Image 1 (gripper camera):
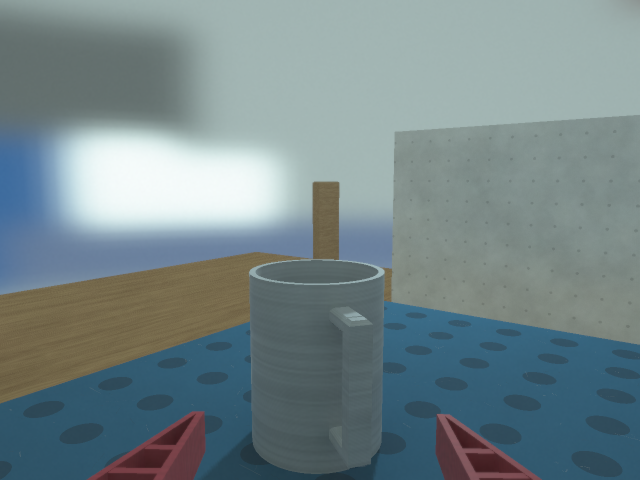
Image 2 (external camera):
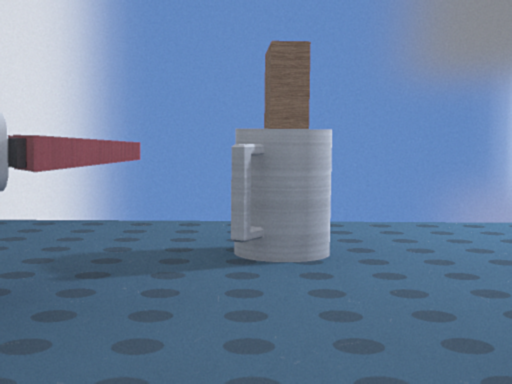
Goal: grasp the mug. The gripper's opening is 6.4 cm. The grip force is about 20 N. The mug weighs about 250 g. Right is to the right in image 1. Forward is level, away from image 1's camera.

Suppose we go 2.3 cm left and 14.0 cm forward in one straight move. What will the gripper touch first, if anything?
The mug
